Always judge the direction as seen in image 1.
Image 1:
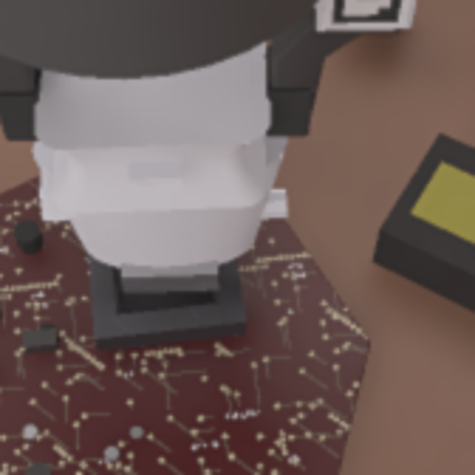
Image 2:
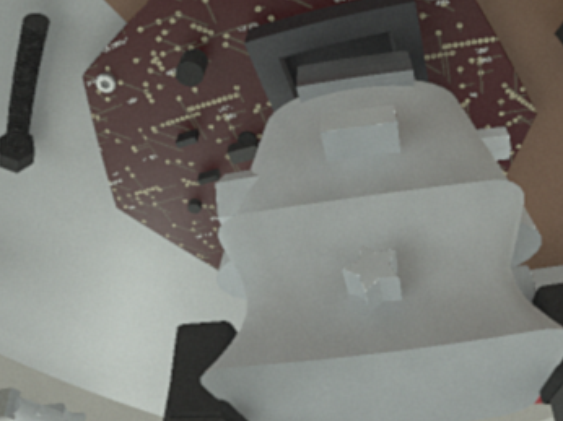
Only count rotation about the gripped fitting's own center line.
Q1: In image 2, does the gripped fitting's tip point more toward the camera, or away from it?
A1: Away
